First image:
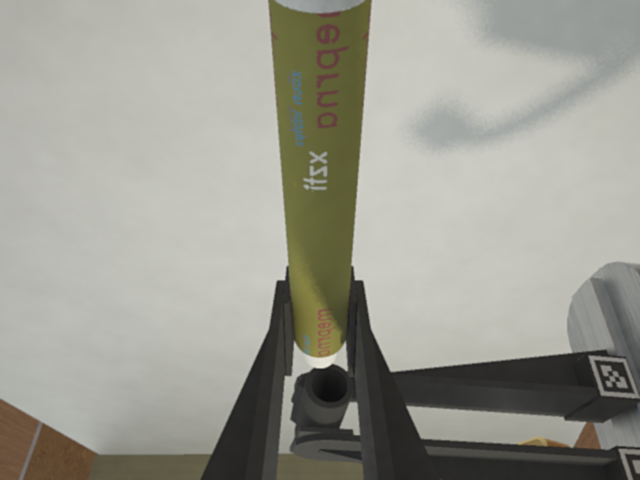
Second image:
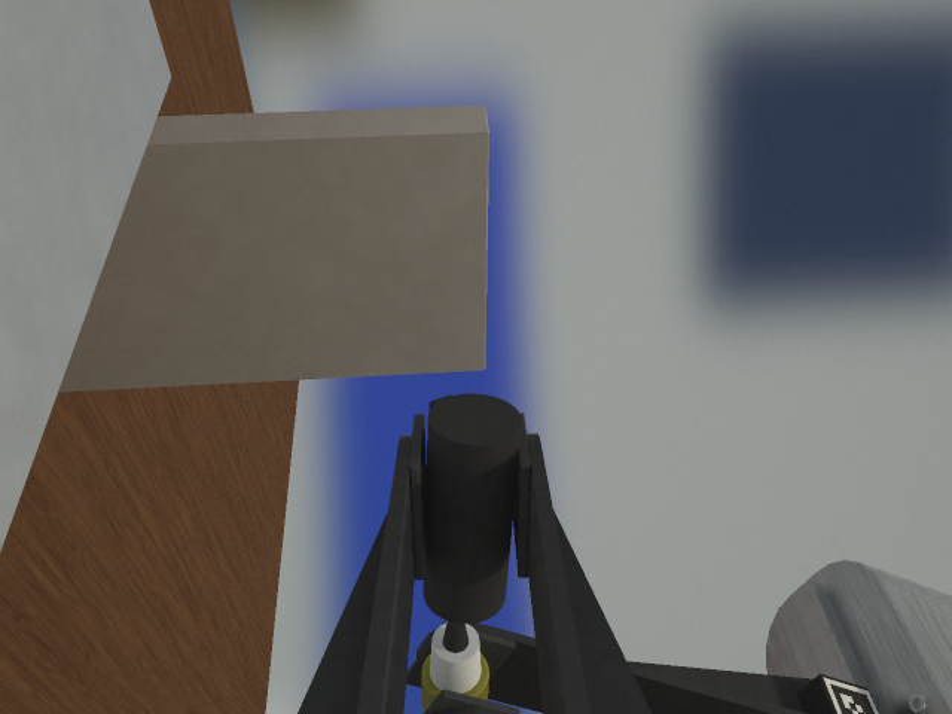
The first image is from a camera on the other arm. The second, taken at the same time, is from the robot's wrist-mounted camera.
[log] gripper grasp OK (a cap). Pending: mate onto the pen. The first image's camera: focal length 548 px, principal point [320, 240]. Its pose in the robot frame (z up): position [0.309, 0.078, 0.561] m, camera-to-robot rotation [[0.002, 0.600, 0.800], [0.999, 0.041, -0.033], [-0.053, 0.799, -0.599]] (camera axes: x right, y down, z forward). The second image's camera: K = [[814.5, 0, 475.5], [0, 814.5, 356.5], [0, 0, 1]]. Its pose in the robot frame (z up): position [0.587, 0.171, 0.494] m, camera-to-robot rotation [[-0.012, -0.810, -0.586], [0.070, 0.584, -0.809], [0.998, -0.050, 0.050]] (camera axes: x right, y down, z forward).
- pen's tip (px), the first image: [320, 363]
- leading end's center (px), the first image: [329, 385]
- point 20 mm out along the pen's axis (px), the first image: [320, 391]
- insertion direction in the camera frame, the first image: [0.00, -0.62, -0.78]
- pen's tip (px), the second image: [455, 620]
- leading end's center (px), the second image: [464, 593]
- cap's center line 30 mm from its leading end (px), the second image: [472, 457]
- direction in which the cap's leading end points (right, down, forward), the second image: [-0.05, 0.87, 0.48]
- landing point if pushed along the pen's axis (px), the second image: [463, 633]
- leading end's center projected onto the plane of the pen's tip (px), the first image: [330, 367]
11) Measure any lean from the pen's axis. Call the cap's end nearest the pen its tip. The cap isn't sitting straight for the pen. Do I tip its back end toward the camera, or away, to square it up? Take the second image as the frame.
Toward
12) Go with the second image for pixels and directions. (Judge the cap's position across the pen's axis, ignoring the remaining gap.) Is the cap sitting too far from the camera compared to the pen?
No
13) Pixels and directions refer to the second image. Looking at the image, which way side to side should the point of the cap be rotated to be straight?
Right
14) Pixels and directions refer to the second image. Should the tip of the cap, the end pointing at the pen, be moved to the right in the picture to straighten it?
Yes
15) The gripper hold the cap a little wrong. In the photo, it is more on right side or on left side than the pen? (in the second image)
Right side
